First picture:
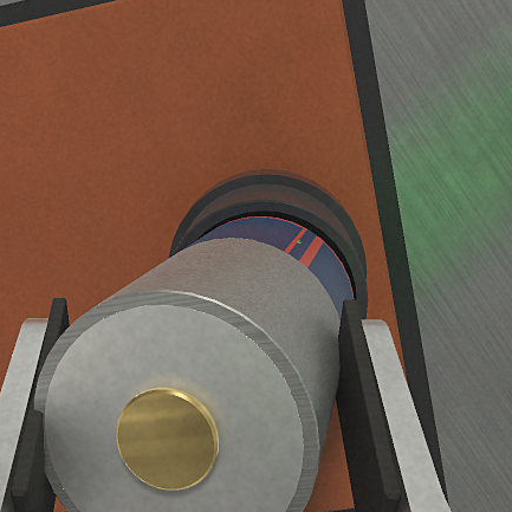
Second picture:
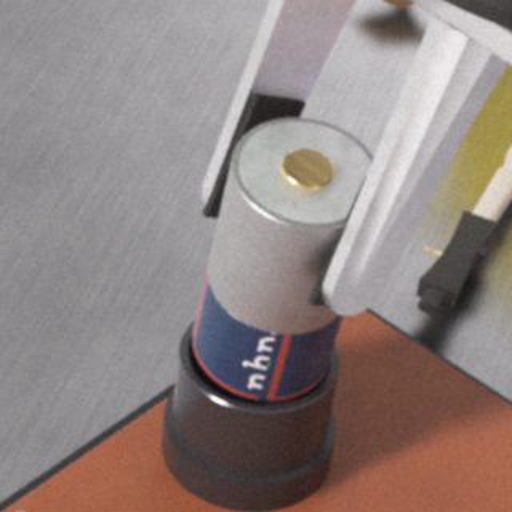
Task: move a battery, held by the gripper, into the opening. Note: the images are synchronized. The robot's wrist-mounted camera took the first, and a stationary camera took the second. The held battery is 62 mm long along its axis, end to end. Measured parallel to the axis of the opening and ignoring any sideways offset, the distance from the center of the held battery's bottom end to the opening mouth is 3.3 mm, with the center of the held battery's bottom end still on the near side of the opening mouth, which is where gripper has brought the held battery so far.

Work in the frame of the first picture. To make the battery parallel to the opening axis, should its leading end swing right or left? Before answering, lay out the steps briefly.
Leading end at [262, 305]
50 mm back along its center line: [193, 401]
If it were straight, that would be at [254, 418]
The difference has a component of 61.7 px left
At about 8.17 px/mm, that's 61.7 / 8.17 = 7.6 mm
Its back end leans asin(7.6 / 50) = 9° that way, so its leading end points right
Answer: Left
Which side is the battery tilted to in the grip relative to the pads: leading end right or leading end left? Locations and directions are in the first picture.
Right
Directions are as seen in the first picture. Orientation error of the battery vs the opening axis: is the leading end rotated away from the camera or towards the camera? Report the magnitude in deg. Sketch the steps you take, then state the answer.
Leading end at [262, 305]
50 mm back along its center line: [193, 401]
If it were straight, that would be at [254, 418]
The difference has a component of 9.4 px towards the camera
At about 7.67 px/mm, that's 9.4 / 7.67 = 1.2 mm
Its back end leans asin(1.2 / 50) = 1° that way, so its leading end points away from the camera
Answer: 1° away
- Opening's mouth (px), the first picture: [264, 300]
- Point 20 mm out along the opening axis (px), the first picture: [261, 334]
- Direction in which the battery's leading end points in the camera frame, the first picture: [0.26, -0.15, 0.96]
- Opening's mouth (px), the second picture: [259, 355]
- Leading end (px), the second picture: [261, 345]
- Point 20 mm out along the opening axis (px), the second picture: [267, 292]
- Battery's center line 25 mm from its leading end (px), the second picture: [279, 277]
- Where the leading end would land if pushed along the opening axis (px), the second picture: [259, 355]
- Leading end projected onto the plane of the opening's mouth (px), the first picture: [263, 300]
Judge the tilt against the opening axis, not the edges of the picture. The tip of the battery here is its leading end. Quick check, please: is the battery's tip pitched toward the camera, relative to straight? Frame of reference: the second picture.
No
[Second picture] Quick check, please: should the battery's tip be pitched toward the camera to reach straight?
Yes
